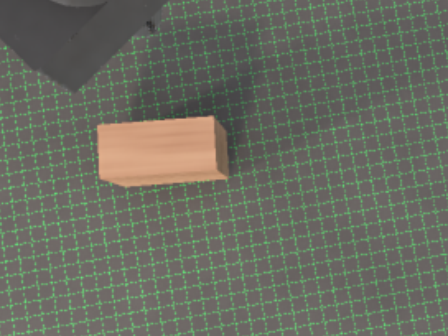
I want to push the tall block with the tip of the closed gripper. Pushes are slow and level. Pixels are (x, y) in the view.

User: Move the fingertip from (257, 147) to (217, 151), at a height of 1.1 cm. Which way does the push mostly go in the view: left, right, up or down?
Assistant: left

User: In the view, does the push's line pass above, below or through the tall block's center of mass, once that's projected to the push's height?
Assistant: Through it

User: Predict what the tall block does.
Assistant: It slides along with almost no turn.
